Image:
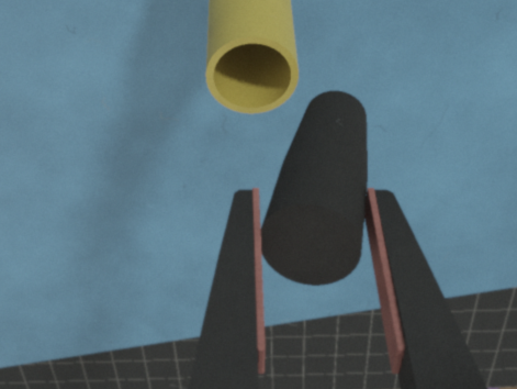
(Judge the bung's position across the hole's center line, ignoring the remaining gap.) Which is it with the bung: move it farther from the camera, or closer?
Move it closer to the camera, 7 mm.
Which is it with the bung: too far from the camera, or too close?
Too far from the camera, 7 mm.
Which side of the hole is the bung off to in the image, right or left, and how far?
Right, 17 mm
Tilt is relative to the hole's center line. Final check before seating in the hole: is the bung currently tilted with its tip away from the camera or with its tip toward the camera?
It is tilted with its tip 9° away from the camera.
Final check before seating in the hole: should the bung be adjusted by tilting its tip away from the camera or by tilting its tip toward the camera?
It should be adjusted by tilting its tip 9° toward the camera.
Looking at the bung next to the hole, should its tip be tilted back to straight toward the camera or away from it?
Its tip should be tilted back toward the camera.
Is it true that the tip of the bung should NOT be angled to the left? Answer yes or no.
no
